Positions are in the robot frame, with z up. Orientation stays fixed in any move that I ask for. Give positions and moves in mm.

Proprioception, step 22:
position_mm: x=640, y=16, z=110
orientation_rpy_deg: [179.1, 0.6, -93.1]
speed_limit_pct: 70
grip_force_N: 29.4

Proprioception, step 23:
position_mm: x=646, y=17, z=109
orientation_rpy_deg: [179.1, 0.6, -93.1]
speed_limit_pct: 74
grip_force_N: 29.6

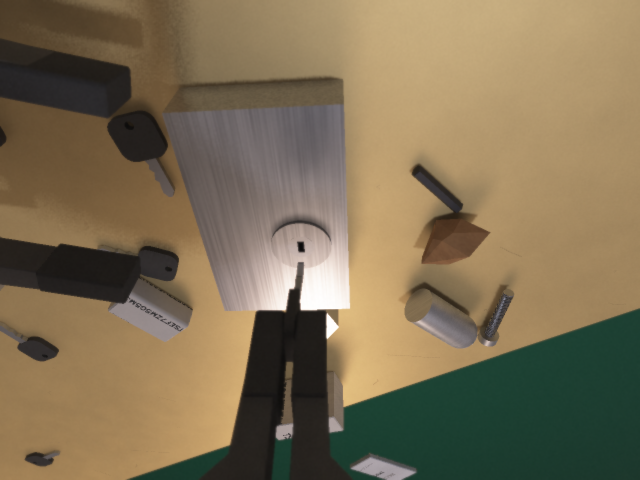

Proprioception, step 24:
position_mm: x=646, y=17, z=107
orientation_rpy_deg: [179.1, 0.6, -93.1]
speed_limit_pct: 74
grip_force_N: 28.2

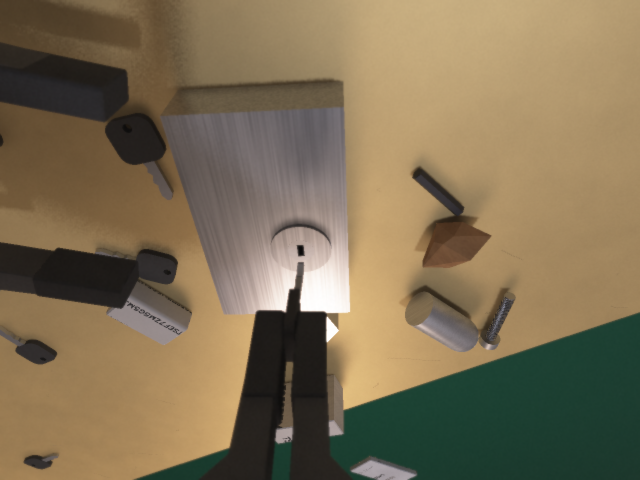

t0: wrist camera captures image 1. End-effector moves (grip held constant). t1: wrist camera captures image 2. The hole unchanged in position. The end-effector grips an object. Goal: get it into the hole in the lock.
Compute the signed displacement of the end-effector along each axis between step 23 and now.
x=0, y=0, z=-2
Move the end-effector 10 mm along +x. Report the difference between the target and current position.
x=10, y=0, z=0
